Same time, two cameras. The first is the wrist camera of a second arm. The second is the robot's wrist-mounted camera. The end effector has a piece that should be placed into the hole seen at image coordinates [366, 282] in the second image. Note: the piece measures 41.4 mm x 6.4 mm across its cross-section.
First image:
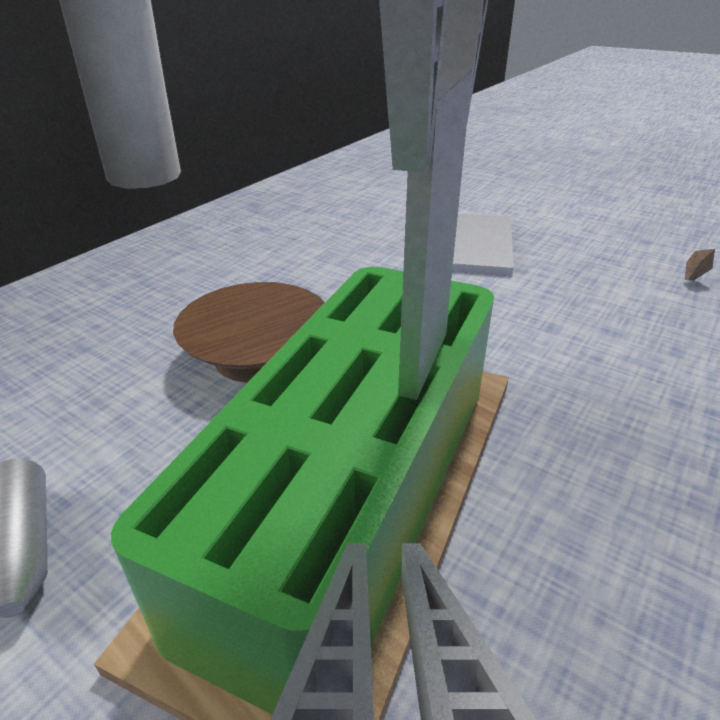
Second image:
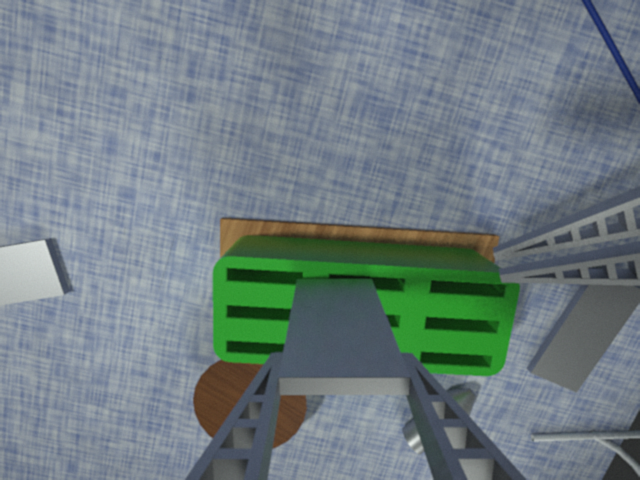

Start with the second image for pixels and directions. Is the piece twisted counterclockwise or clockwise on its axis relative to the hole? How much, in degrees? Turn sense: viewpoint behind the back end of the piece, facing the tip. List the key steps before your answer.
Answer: Across its tip, its midline runs from x=297, y=284 to x=371, y=284
Matched to the hole, that would run from x=297, y=282 to x=371, y=286
So it's rolled about 4° counterclockwise
Final answer: 4° counterclockwise
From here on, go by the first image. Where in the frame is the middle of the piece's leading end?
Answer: x=423, y=363
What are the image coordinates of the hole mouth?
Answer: x=409, y=399
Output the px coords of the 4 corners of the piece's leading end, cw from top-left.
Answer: x=429, y=331, x=446, y=334, x=416, y=400, x=397, y=395
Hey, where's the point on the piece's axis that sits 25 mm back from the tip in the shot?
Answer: x=428, y=302
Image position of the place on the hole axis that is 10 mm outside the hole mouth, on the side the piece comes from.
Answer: x=410, y=375
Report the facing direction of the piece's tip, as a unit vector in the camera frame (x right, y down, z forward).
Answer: [0.02, 0.80, 0.59]
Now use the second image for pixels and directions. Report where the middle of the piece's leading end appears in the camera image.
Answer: x=334, y=284
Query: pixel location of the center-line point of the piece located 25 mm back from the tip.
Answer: x=336, y=302
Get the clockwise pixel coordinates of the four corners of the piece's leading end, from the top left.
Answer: x=296, y=278, x=371, y=278, x=371, y=289, x=297, y=289
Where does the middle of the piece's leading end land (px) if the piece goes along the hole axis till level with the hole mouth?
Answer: x=334, y=282
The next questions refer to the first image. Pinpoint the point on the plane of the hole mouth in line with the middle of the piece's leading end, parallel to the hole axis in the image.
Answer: x=423, y=368
